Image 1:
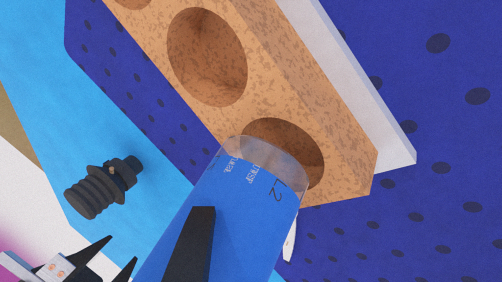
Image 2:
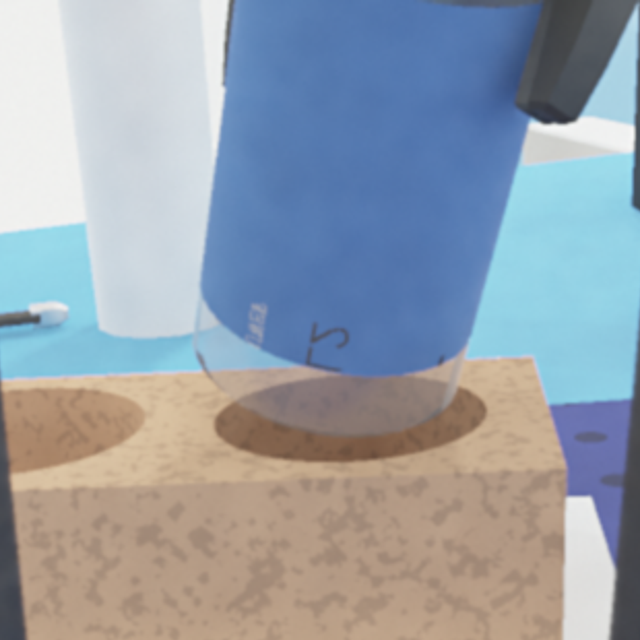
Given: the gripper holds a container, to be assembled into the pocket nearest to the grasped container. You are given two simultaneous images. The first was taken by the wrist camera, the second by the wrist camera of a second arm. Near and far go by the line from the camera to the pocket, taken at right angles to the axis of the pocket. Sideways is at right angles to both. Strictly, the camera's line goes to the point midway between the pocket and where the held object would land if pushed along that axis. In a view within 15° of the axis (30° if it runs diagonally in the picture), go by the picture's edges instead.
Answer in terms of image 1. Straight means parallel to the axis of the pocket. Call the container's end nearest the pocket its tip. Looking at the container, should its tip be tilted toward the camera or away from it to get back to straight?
away

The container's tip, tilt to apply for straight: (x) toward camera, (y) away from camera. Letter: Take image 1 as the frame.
y

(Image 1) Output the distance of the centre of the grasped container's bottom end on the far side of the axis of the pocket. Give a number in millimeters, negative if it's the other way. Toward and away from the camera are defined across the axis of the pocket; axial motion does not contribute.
-1.2

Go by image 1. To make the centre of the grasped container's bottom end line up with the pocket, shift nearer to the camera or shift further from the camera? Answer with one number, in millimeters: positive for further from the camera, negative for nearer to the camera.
1.2
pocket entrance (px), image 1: [278, 157]
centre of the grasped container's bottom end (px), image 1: [266, 162]
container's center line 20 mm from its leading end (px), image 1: [246, 199]
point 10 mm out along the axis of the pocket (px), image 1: [270, 170]
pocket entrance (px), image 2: [349, 414]
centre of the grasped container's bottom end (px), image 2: [324, 366]
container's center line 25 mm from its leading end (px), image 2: [352, 224]
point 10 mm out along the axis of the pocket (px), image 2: [346, 355]
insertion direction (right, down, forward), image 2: [0.06, 0.89, 0.44]
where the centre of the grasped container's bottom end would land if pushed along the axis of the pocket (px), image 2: [327, 416]
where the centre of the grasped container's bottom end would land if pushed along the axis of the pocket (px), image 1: [273, 152]

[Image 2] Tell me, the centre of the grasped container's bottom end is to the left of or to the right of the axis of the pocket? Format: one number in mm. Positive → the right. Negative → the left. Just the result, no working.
-3.7

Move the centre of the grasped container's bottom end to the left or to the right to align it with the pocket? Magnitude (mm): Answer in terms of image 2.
3.7 mm right
